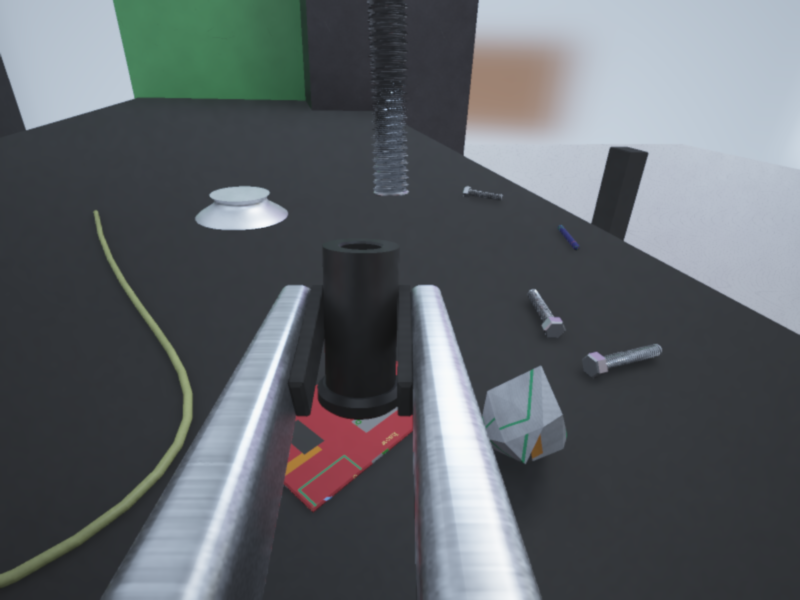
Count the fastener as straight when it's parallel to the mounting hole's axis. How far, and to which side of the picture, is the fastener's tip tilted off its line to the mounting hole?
2.7° to the right
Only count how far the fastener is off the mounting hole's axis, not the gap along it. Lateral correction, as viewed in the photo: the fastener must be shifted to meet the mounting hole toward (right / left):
Left
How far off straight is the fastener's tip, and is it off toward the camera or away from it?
3.5°, away from the camera
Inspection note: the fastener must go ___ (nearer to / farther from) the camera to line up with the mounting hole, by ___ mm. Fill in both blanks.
Nearer to, 2 mm
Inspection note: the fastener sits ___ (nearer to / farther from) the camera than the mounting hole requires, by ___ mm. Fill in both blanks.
Farther from, 2 mm
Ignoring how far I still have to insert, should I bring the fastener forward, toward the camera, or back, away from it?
I should bring it forward.
